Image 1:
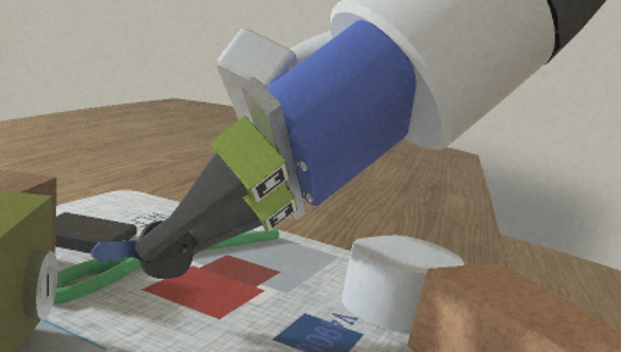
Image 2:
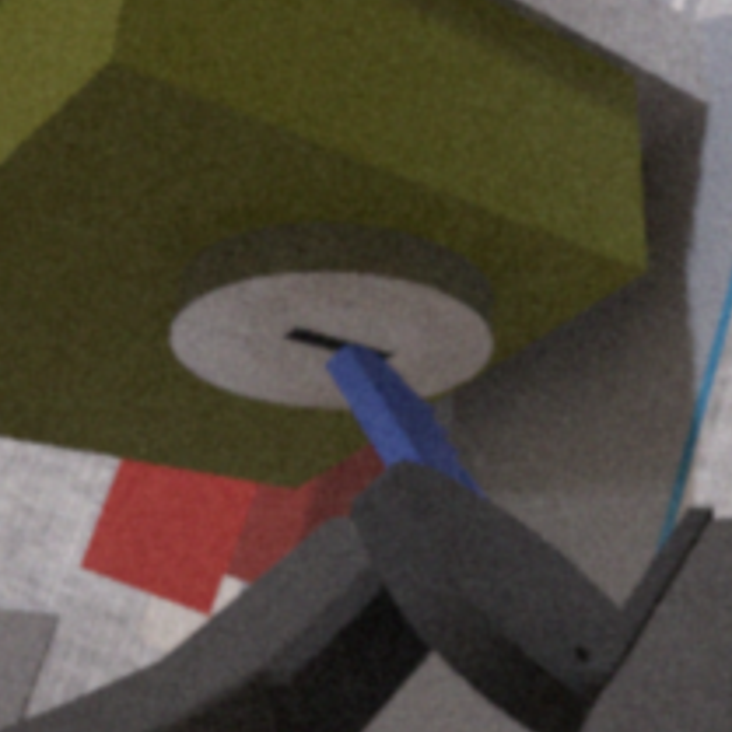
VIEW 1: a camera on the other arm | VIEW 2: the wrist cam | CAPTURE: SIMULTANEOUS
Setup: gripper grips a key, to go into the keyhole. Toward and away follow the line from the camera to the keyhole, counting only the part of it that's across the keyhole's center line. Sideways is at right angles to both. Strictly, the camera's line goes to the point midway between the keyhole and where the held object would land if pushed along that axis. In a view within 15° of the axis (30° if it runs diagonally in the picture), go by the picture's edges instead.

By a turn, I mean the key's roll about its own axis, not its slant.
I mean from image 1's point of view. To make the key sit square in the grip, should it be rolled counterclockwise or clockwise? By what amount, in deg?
counterclockwise, 24°
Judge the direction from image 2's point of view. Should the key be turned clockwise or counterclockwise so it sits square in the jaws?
clockwise
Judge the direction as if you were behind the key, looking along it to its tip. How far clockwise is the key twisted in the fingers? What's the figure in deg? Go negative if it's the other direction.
-24
